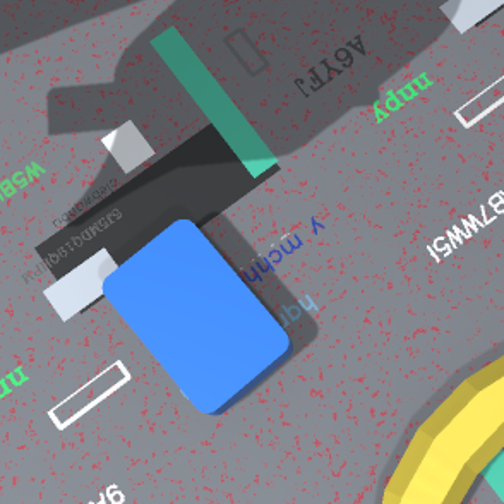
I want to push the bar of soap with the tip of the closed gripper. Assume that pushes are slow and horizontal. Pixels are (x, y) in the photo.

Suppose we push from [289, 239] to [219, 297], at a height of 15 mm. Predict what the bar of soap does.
It slides along with almost no turn.
